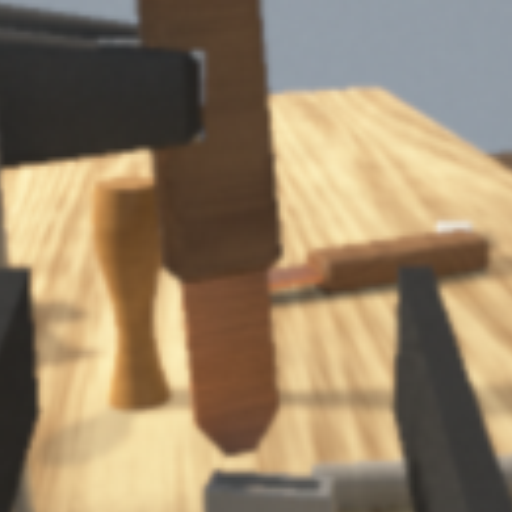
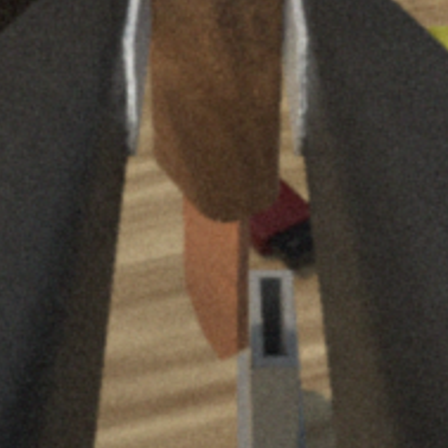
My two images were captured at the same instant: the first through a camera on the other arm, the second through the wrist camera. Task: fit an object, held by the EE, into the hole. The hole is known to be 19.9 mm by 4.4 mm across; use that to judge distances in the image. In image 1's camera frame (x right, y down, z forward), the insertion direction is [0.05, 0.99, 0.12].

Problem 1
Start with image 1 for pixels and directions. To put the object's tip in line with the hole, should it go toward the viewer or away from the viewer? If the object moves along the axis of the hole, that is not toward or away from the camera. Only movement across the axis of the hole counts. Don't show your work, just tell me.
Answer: toward
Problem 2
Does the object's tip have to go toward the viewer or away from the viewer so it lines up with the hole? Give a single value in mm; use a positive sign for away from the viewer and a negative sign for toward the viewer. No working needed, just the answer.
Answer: -12.3
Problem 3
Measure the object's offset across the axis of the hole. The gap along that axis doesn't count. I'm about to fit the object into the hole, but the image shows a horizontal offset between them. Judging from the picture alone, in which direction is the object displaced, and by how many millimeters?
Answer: Left, 5.2 mm.
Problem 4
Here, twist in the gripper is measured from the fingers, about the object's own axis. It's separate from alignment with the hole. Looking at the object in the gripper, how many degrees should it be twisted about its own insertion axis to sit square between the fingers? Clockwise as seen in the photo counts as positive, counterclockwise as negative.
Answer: 32°
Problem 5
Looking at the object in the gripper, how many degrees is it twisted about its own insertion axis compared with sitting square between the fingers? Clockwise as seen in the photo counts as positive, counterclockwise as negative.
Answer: -32°
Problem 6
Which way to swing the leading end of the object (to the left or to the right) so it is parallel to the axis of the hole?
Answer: left
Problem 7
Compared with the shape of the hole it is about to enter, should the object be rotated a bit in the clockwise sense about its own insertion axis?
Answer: Yes
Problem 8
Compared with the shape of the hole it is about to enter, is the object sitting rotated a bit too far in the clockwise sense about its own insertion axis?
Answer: No
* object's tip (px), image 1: [240, 453]
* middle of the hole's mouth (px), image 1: [268, 482]
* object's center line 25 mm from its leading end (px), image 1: [229, 334]
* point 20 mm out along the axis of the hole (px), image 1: [263, 381]
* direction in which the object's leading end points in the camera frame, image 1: [0.09, 0.99, 0.11]
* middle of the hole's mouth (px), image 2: [272, 315]
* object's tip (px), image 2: [215, 347]
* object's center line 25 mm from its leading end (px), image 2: [214, 241]
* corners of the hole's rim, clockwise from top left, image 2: [259, 276], [281, 276], [287, 357], [263, 357]
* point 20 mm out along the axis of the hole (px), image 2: [274, 230]
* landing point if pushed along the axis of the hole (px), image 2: [215, 348]
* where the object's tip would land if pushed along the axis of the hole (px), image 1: [240, 455]
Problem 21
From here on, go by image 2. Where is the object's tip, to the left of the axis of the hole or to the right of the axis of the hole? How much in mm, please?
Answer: 10.4 mm left
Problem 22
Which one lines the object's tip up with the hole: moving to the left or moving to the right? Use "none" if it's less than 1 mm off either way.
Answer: right
